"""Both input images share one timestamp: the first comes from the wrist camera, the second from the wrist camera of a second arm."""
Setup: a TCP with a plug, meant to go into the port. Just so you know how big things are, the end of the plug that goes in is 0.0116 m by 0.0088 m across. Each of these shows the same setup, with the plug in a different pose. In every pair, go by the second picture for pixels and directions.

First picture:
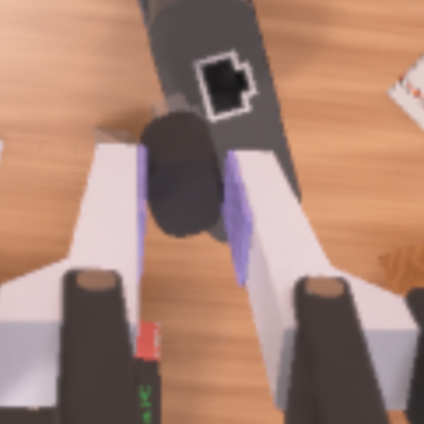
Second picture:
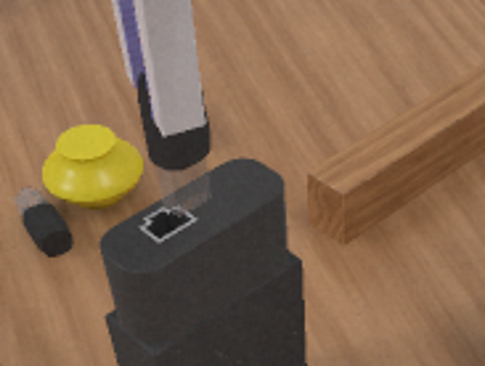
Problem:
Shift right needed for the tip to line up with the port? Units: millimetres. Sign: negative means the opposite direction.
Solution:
-6.4
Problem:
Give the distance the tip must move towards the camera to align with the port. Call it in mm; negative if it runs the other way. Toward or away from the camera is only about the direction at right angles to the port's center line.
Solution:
-9.4
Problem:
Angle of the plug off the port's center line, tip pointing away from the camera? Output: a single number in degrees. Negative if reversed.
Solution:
-1
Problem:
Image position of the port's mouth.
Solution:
[168, 223]
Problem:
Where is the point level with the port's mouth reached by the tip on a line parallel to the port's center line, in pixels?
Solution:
[193, 241]
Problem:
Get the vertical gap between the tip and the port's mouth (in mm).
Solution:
12.7 mm

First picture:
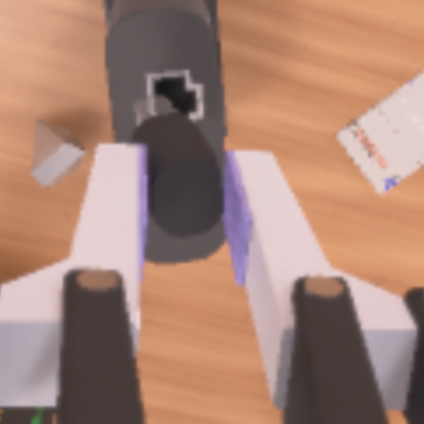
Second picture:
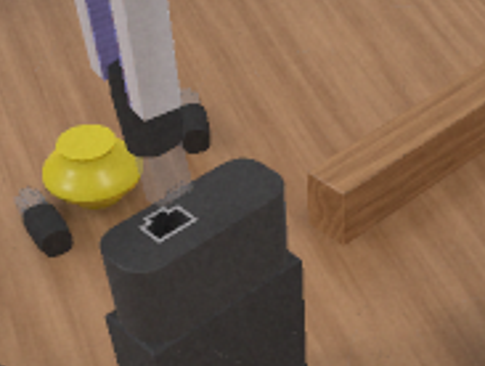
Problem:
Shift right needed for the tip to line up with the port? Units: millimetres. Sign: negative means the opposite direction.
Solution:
-2.0
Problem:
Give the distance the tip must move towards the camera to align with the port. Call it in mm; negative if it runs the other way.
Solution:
-3.2
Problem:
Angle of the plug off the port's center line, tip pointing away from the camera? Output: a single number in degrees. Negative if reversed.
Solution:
-8
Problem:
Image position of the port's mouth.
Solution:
[168, 223]
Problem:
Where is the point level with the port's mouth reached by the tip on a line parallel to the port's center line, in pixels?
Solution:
[176, 229]
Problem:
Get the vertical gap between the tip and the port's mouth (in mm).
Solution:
11.5 mm

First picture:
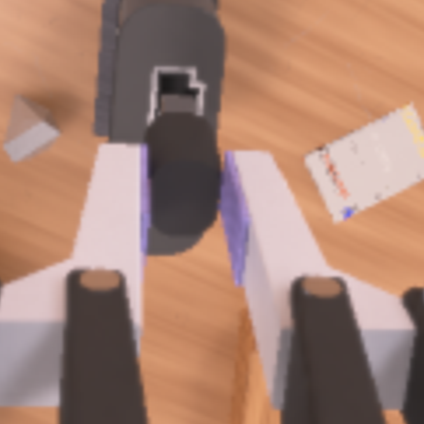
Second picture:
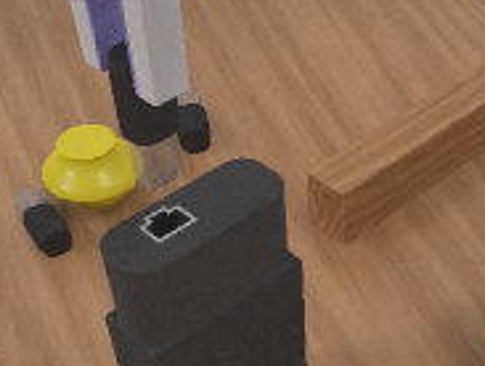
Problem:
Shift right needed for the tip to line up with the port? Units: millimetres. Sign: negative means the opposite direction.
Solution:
0.0
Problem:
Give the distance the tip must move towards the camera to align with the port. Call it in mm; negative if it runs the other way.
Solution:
0.0
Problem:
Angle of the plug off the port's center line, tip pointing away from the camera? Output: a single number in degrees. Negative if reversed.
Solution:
0
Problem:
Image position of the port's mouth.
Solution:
[168, 223]
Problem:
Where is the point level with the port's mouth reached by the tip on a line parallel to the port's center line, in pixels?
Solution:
[168, 223]
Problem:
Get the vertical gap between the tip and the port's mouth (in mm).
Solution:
14.9 mm

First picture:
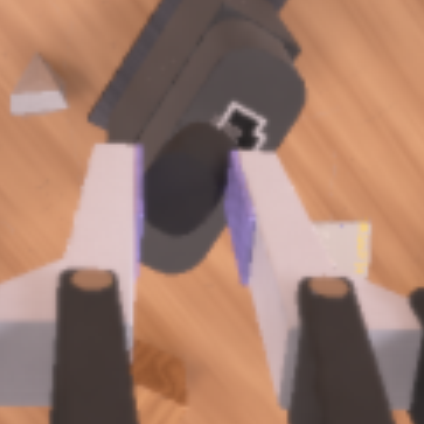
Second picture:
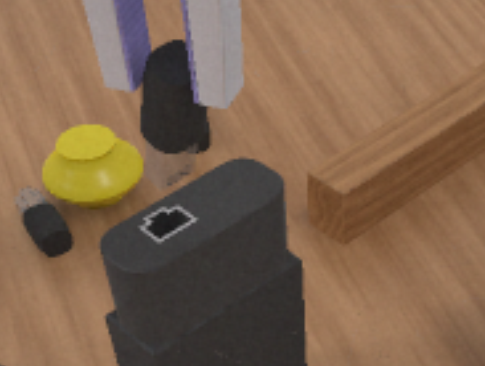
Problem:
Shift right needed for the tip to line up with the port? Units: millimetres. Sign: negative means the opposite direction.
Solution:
-2.8
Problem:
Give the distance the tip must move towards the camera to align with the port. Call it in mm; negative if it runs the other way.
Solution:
-9.1
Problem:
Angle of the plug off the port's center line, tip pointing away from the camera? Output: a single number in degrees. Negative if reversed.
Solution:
15
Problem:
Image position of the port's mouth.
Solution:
[168, 223]
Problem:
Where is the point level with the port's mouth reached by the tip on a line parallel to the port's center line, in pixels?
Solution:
[181, 242]
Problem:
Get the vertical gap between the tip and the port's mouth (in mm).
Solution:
22.4 mm
